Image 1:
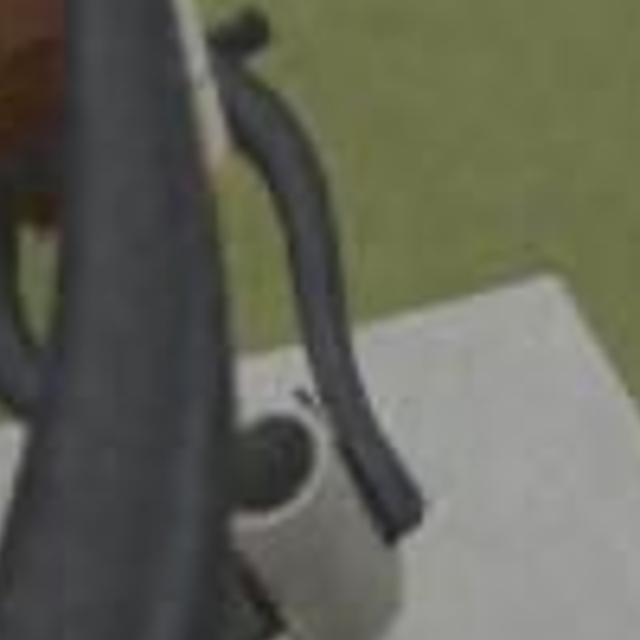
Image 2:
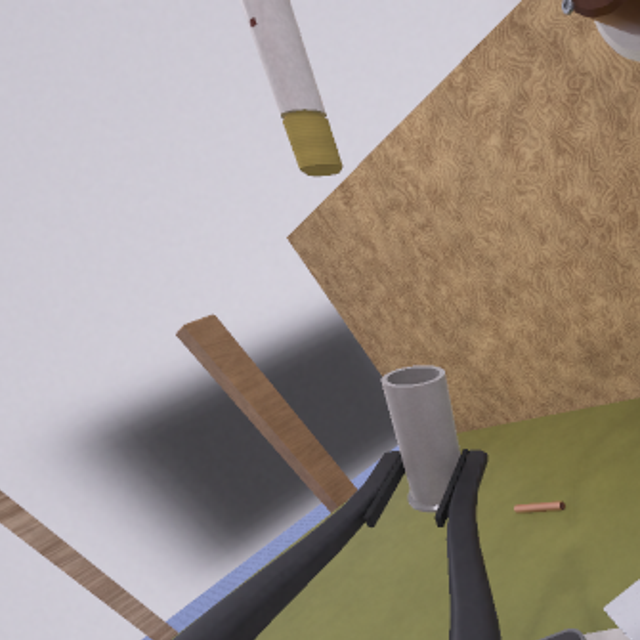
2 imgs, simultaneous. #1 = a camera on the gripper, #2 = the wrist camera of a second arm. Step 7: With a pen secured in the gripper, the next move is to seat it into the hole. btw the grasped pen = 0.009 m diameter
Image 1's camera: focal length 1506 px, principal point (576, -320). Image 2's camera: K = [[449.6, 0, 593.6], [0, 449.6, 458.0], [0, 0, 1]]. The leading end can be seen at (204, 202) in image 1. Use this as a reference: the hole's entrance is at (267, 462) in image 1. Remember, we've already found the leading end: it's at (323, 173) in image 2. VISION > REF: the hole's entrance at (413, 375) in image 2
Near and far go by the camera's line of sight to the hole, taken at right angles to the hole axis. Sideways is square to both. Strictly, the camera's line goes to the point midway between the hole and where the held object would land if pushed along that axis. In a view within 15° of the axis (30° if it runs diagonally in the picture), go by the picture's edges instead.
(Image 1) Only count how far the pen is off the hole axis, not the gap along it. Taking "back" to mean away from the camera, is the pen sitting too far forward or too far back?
too far back

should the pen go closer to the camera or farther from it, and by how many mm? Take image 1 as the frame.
closer to the camera, 3.6 mm

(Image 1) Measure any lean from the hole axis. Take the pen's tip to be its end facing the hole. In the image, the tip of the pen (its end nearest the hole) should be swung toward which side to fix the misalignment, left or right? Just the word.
right

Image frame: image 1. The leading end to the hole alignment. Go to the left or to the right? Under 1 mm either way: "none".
Left

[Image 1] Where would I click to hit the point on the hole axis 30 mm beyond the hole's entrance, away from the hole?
(201, 348)

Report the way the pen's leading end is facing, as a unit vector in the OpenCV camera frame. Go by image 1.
[0.02, 0.81, 0.58]

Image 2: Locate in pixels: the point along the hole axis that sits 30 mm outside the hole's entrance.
(388, 263)

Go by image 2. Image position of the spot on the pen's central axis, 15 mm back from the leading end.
(295, 90)

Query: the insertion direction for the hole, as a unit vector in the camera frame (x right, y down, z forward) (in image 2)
[0.01, 0.86, 0.51]

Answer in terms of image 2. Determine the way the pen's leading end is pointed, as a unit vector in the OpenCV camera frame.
[0.13, 0.89, 0.44]

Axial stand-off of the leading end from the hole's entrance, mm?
49.5 mm

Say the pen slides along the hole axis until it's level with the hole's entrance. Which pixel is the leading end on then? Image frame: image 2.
(379, 380)

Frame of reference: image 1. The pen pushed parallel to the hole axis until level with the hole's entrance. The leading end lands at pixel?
(309, 405)
